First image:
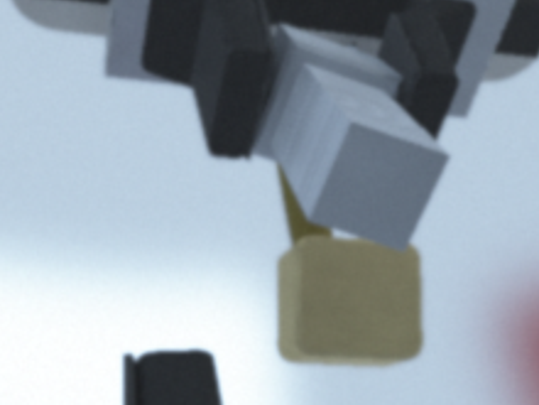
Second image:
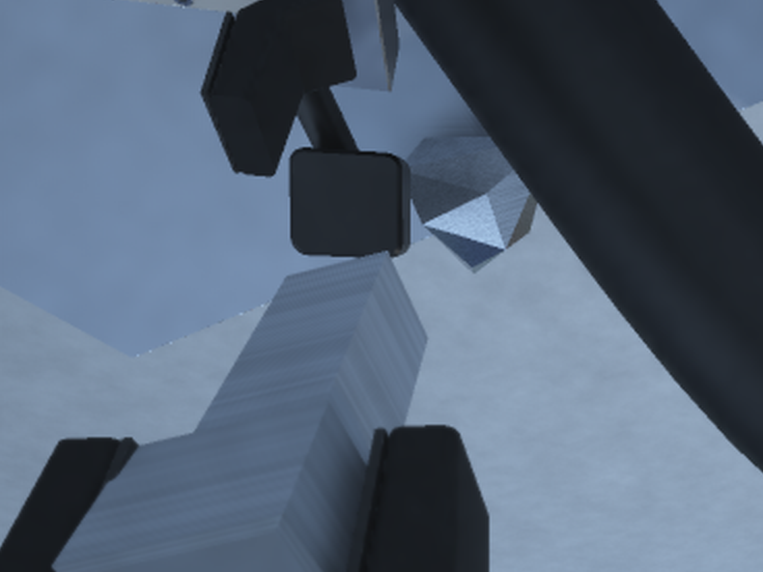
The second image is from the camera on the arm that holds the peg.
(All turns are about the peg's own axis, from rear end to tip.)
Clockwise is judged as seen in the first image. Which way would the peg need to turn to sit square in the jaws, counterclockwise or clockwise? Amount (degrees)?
Counterclockwise, 12 degrees
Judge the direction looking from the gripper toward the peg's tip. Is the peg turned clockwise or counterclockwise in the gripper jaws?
Counterclockwise
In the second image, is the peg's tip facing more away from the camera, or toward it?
Away
